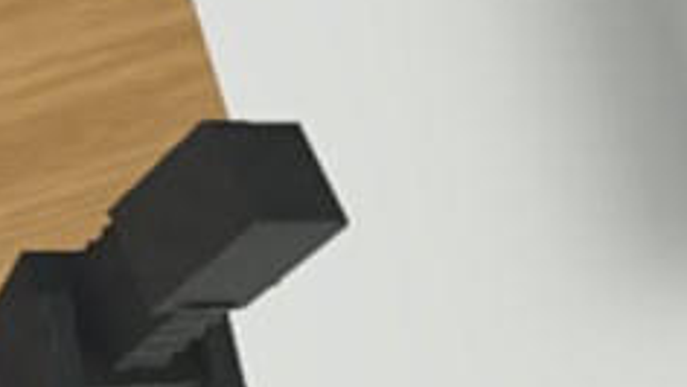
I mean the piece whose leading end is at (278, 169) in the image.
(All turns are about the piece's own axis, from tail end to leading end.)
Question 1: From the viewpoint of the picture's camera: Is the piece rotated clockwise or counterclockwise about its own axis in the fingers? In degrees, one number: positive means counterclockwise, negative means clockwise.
-5.1
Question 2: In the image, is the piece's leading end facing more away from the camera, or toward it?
Toward
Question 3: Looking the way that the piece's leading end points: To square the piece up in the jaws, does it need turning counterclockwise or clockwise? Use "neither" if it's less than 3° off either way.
Clockwise
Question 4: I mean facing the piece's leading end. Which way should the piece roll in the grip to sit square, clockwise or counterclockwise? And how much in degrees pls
5.1° counterclockwise
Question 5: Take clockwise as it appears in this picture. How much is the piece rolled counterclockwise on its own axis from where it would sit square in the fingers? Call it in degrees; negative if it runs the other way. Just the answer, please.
-5.1
